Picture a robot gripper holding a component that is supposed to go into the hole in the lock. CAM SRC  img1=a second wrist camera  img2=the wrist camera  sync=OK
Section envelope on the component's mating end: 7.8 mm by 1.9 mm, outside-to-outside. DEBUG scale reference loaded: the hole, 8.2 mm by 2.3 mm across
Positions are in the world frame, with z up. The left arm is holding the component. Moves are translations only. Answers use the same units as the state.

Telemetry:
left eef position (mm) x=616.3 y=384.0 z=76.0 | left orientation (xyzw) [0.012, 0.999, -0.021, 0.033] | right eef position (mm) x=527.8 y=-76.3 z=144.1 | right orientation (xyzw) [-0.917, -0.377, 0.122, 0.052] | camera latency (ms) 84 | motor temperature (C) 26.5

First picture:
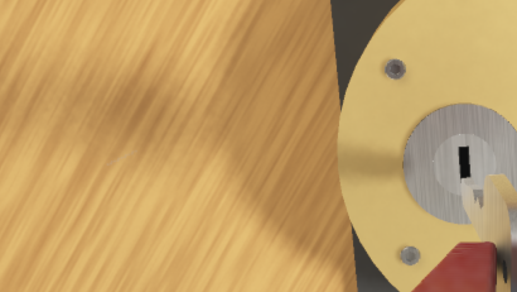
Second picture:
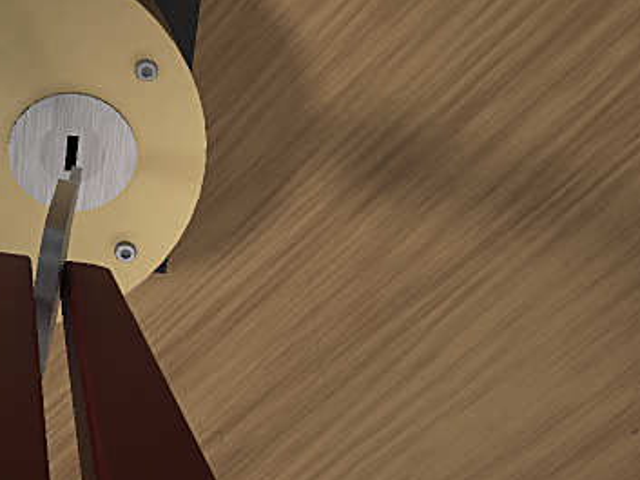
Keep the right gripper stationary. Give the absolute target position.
x=527.8 y=-76.3 z=144.1

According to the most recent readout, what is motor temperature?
26.5 C
